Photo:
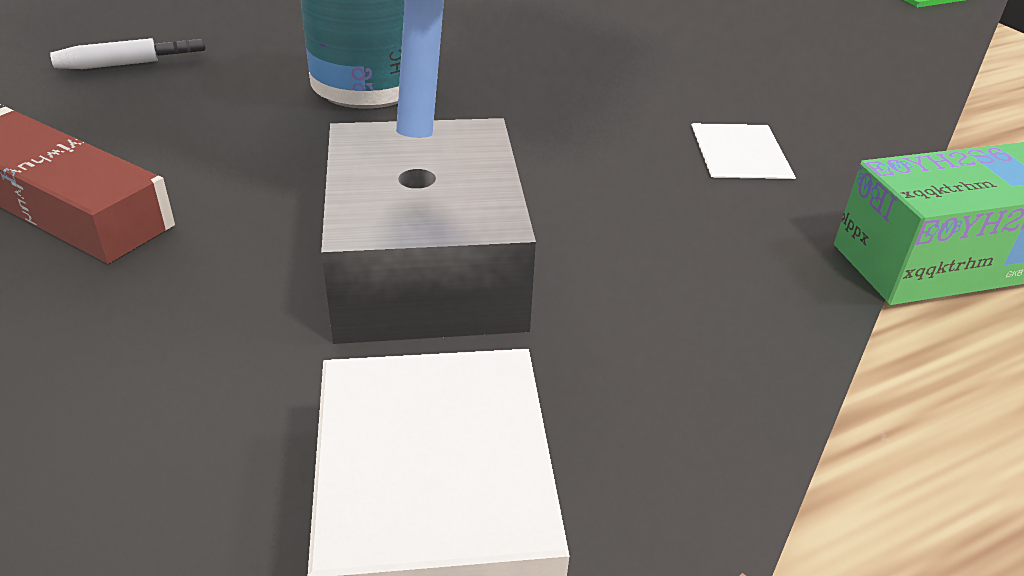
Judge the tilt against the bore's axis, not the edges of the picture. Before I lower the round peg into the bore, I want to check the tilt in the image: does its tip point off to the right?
No
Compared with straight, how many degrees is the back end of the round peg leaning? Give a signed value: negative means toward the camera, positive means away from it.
+11.8°
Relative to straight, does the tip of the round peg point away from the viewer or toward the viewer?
toward
